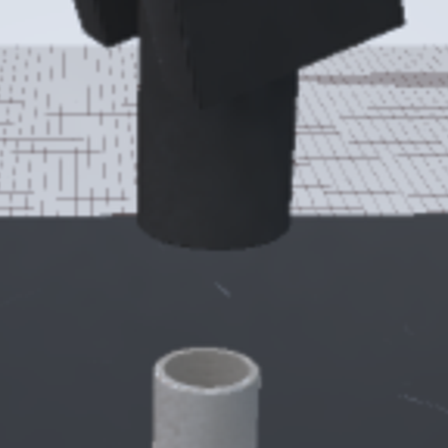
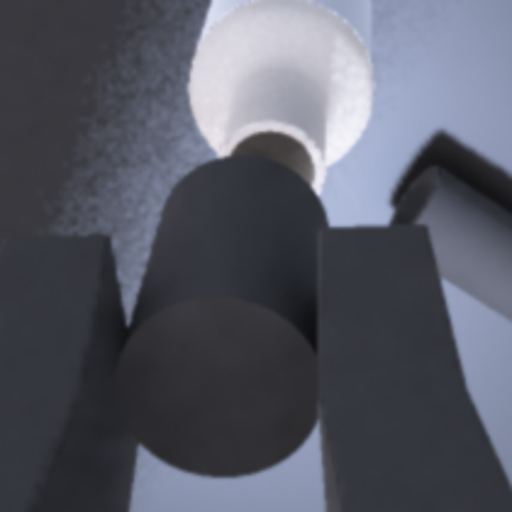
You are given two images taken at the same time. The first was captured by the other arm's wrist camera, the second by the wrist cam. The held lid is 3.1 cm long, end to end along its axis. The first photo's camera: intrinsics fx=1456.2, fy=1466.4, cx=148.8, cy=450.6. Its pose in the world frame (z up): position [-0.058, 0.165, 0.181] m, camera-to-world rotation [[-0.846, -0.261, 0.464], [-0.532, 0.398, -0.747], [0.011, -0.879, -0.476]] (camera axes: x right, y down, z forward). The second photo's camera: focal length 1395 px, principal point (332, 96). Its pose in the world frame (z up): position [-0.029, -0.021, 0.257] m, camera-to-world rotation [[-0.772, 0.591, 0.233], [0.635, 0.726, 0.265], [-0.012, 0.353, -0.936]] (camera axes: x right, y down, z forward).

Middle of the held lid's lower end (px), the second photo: (244, 231)
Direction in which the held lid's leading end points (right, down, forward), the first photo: [-0.01, 0.88, 0.48]
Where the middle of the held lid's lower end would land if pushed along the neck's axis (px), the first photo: (208, 361)
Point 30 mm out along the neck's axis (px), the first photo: (214, 125)
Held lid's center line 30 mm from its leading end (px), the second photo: (220, 385)
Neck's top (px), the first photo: (206, 368)
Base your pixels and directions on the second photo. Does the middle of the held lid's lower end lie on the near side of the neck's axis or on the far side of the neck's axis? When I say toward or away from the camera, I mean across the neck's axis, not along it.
Near side
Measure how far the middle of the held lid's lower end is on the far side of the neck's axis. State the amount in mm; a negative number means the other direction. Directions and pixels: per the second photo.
-1
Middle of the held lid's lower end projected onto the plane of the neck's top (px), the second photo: (255, 165)
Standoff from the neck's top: 18 mm
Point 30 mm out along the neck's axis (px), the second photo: (254, 295)
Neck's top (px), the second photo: (270, 172)
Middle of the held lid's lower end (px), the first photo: (213, 223)
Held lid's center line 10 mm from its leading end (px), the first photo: (216, 139)
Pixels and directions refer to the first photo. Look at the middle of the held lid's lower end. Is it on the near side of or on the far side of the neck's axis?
Far side
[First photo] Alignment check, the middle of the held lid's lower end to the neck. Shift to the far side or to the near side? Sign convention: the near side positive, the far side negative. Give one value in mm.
2
